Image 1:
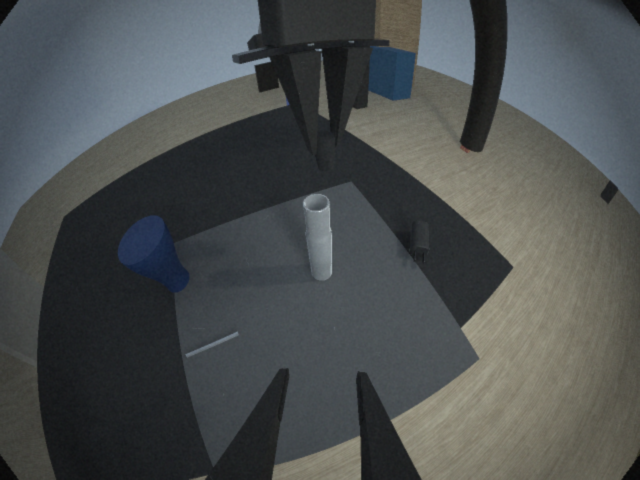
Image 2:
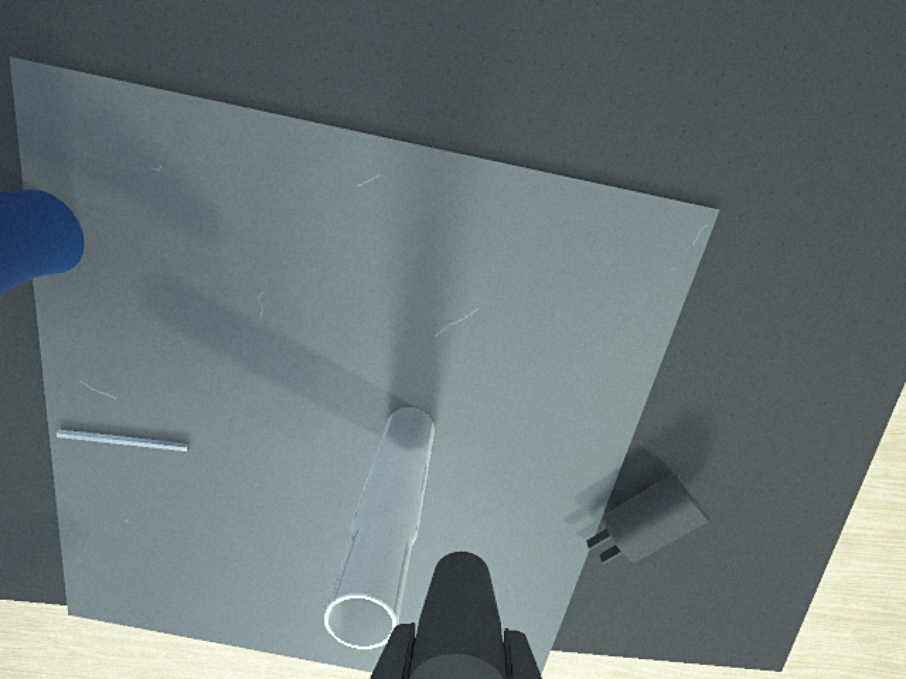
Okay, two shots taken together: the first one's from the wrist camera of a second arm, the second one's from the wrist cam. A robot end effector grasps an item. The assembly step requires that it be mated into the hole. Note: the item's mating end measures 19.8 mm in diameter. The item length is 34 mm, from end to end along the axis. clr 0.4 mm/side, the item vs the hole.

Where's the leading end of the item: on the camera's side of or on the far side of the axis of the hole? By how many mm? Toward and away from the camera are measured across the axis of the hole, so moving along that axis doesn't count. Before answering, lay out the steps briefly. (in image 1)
Image 1: tip at (326, 167), hole at (316, 202)
Image 2: tip at (461, 575), hole at (360, 622)
Let g be the gap along the axis, d the offset away from image 1's camera, and s the offset to the right in image 1
s ≈ 11.0 mm
In image 1 it looks 34.1 mm out along the axis: 0.73 g + 0.68 d - 0.02 s = 34.1
In image 2 it looks -16.0 mm out along the axis: 0.79 g - 0.59 d + 0.2 s = -16.0
Solving: g = 8.1 mm, d = 41.7 mm
Final answer: 41.7 mm to the far side
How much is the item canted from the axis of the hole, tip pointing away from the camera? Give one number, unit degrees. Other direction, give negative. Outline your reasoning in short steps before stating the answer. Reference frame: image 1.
If it were straight, the item would be seen about 55° from end-on
It's seen about 60° from end-on
Its rear end leans 60 - 55 = 5° away from the camera, so its tip points towards the camera
Final answer: -5
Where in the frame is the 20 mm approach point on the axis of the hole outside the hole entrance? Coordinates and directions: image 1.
(314, 184)
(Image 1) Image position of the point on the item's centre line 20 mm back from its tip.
(324, 149)
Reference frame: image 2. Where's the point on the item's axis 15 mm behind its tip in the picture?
(460, 620)
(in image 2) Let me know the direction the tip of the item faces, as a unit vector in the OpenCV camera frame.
[0.05, -0.25, 0.97]
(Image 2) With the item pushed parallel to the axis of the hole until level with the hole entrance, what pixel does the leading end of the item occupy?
(462, 553)
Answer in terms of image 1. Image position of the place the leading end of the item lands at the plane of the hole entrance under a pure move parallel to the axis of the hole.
(326, 173)
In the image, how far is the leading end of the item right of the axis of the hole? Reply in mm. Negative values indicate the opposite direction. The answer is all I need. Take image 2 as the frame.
27.1
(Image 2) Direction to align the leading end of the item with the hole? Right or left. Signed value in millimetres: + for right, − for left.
-27.1
